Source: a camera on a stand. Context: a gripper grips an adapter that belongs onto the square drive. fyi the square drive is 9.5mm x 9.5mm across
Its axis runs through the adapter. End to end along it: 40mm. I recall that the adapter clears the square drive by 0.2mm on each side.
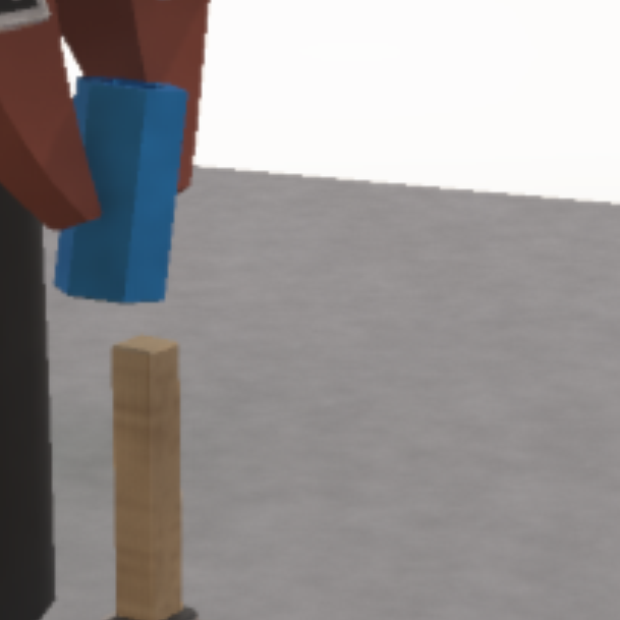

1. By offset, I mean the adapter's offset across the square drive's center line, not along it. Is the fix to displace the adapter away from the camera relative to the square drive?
Yes
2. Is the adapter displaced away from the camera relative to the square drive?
No
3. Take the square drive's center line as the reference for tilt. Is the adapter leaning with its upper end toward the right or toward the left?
Its upper end is leaning toward the right.
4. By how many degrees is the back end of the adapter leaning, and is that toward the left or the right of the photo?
7°, toward the right.
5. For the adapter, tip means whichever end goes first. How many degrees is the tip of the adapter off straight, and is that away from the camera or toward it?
6°, toward the camera
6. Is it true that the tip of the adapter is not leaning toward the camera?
No
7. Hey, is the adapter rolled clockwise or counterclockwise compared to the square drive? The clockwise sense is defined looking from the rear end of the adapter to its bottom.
counterclockwise
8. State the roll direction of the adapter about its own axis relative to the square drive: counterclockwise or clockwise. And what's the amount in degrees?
counterclockwise, 23°
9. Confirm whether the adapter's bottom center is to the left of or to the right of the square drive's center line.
left
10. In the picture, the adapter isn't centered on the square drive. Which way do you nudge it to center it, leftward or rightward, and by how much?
Rightward, 6.6 mm
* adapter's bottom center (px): [108, 293]
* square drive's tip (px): [145, 342]
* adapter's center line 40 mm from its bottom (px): [131, 85]
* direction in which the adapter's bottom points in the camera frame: [-0.13, 0.99, 0.10]
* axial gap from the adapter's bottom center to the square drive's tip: 11.0 mm
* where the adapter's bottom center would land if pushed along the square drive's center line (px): [110, 349]
